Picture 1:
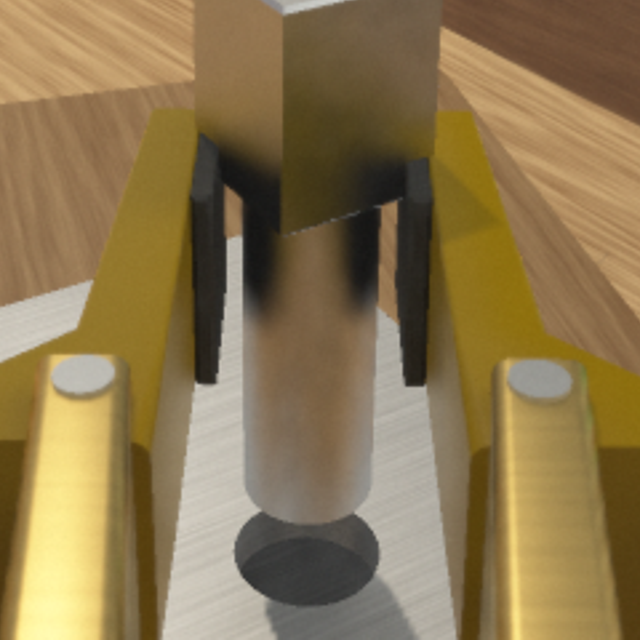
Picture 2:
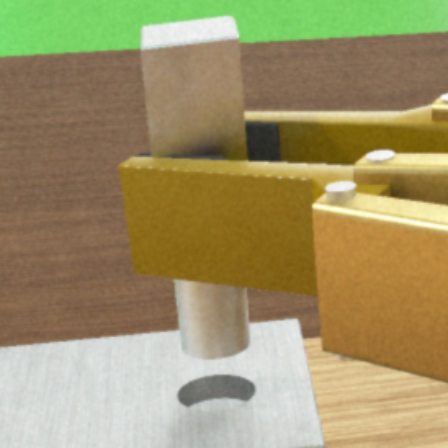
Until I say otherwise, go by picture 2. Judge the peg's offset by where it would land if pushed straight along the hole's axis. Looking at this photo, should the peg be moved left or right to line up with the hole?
It should be moved left.
